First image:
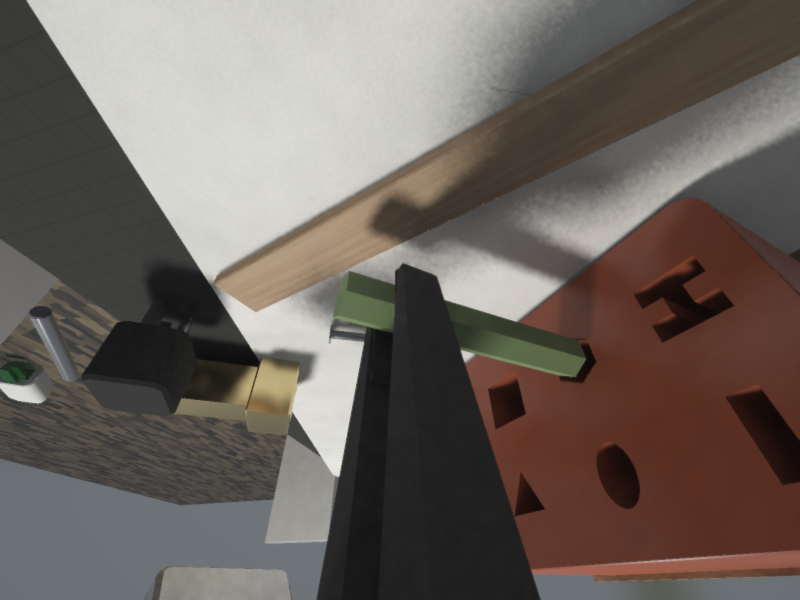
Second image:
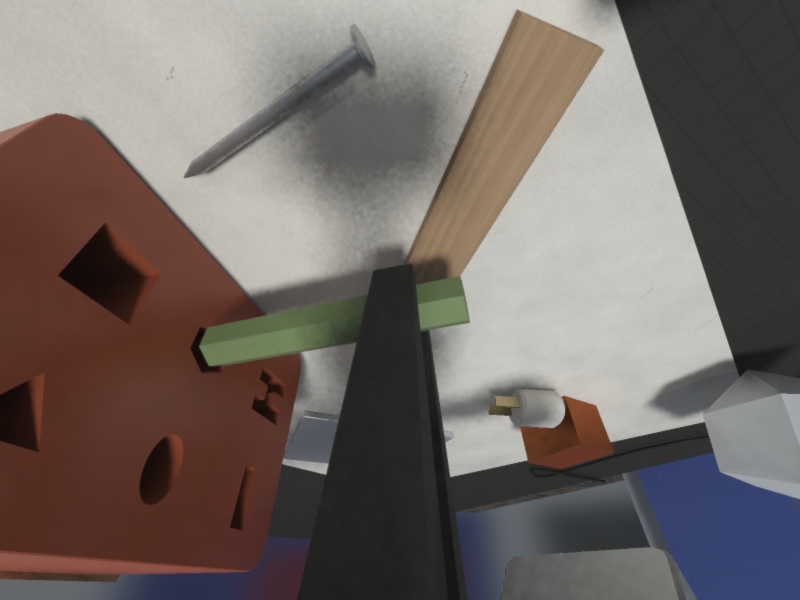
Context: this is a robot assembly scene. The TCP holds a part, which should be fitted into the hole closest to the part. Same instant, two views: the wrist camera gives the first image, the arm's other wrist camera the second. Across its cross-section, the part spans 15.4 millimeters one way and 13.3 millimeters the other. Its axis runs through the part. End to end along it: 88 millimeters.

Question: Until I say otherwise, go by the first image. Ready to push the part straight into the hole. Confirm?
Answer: Yes. It's lined up and straight, so push it straight in.
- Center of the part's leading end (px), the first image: [568, 358]
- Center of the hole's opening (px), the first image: [573, 360]
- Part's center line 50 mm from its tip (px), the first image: [453, 326]
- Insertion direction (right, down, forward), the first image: [0.90, 0.29, 0.34]
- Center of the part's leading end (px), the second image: [216, 346]
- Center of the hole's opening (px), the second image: [211, 349]
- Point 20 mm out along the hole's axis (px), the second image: [261, 341]
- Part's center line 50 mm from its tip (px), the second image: [346, 322]
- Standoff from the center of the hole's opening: 2 mm
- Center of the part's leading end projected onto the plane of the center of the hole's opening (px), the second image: [211, 347]
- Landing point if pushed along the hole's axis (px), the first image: [572, 359]
